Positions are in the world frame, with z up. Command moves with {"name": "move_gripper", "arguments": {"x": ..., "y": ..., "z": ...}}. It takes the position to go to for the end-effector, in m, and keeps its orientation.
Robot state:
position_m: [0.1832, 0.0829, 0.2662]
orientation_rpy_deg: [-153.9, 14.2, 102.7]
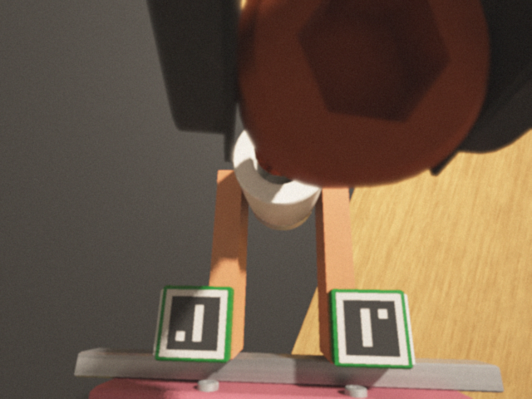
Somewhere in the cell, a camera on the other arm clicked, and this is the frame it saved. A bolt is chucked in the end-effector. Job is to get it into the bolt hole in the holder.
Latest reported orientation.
[-153.9, 14.2, 102.7]
